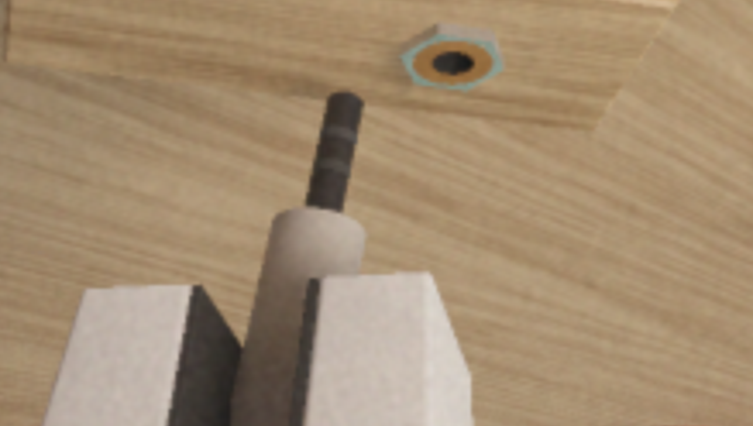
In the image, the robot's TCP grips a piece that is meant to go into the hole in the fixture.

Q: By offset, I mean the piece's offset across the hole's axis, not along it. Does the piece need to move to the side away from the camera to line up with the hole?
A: No
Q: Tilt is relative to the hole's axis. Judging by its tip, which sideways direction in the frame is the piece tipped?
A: Right
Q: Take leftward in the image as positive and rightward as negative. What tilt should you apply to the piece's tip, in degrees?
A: 8.6°
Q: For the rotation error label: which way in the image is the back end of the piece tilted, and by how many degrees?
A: Left, 8.6°
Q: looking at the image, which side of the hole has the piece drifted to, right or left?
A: left
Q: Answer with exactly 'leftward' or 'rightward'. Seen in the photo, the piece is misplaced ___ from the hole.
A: leftward
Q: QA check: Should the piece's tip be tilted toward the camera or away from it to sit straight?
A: The tip should be tilted 1.7° away from the camera.
